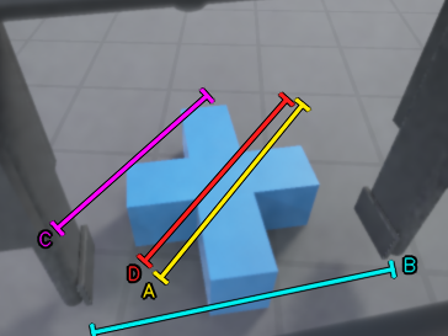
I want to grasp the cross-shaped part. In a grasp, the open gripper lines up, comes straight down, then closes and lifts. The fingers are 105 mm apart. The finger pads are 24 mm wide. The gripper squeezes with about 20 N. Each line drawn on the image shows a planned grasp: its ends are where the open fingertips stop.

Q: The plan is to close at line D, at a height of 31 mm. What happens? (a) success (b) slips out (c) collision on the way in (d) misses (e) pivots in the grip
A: d
